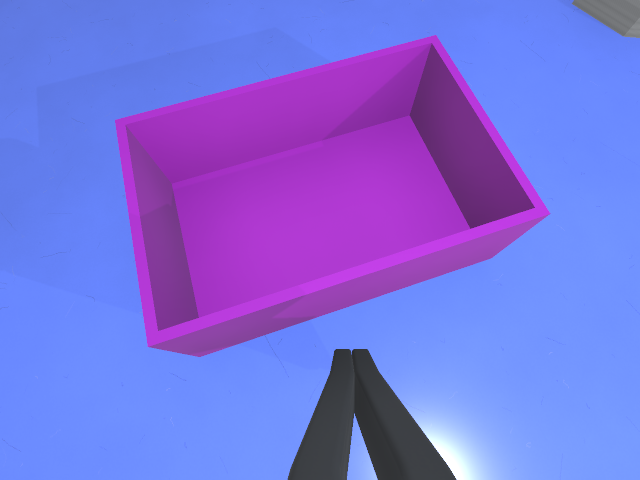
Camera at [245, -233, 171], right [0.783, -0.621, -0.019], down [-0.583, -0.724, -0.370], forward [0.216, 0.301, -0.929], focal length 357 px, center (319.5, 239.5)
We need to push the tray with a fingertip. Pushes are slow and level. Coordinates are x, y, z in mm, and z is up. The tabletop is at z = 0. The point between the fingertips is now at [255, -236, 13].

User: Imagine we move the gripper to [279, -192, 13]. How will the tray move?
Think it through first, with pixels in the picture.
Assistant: The push goes from [351, 370] to [330, 259].
In the picture, it goes mostly up.
The center of mass is at [319, 201]. Projected to the push's height, it's at [319, 207].
The push's line passes through the center of mass.
Pushing up, through the center of mass, slides it with almost no turn.
Answer: It slides along with almost no turn.

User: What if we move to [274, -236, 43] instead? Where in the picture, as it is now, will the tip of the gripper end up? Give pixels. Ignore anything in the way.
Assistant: [397, 333]
